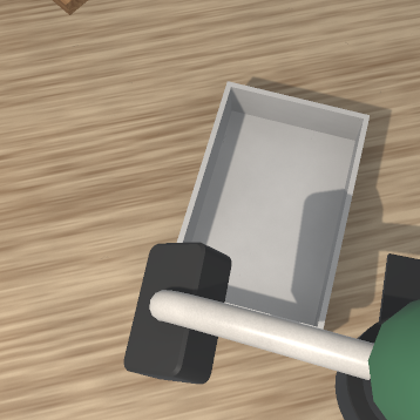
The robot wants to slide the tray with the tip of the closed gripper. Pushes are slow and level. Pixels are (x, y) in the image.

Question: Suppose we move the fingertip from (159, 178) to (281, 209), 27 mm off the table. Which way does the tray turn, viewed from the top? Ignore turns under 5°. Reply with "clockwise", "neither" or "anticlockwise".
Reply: neither
